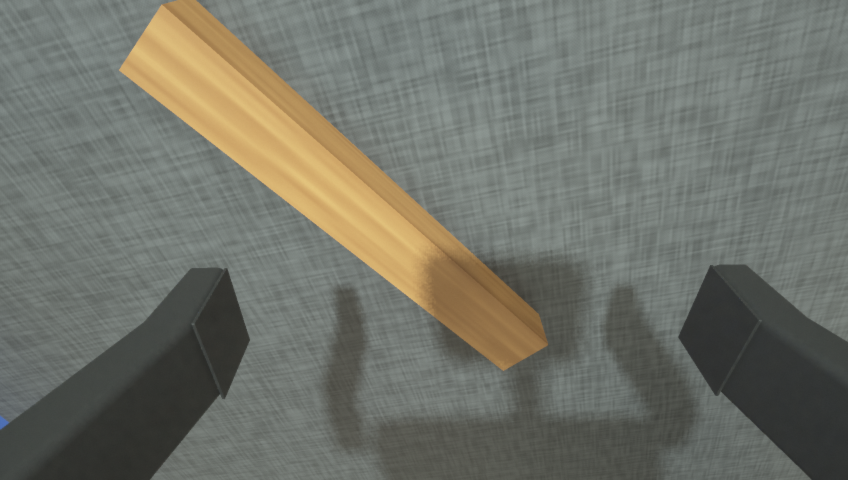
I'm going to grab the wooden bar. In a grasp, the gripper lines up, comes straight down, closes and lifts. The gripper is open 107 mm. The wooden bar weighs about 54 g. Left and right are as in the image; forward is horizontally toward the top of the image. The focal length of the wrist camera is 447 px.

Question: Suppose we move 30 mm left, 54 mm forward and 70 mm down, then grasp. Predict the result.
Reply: A finger hits the wooden bar on the way in.
